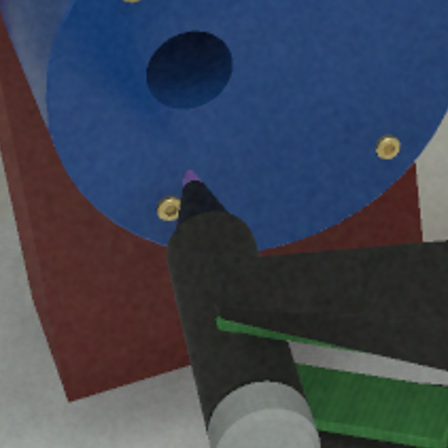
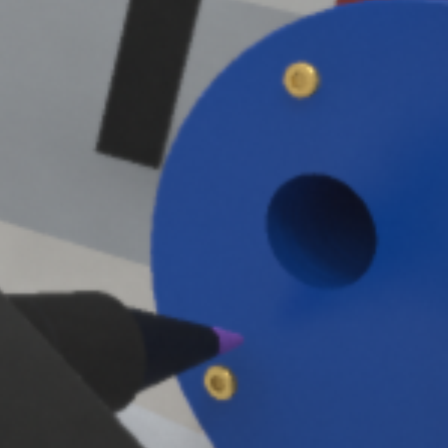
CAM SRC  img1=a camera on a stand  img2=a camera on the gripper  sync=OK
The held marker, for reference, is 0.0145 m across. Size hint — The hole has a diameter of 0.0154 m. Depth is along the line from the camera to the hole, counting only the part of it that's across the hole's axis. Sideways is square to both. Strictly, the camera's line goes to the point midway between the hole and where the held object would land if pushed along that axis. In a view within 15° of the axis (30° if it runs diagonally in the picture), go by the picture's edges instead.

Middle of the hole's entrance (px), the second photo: [319, 231]
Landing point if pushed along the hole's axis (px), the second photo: [261, 329]
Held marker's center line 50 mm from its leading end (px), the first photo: [229, 317]
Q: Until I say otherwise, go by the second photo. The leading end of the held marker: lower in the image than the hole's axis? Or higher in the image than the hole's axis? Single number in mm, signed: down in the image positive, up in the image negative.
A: +9.1
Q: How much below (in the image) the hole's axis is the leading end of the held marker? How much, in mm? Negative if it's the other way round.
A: +9.1
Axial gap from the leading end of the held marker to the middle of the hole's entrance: 6.2 mm
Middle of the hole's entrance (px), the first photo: [189, 70]
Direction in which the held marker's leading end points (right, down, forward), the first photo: [-0.28, -0.35, 0.89]
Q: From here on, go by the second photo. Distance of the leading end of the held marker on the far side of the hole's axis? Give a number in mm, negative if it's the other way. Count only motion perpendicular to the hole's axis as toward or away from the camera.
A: +14.4
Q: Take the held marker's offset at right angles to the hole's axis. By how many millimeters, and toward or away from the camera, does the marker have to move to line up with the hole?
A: 14.4 mm toward the camera.
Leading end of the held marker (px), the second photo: [238, 339]
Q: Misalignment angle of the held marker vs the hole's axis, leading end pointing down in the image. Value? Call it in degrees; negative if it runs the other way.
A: +10
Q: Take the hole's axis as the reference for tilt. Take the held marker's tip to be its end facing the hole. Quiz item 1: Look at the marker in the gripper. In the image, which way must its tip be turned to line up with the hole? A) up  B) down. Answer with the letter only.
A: A
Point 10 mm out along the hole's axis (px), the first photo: [205, 98]
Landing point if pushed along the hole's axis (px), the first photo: [180, 155]
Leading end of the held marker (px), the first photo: [189, 173]
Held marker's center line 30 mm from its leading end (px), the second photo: [91, 352]
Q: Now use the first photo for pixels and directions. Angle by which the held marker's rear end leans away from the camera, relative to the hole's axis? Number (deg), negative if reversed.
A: -8
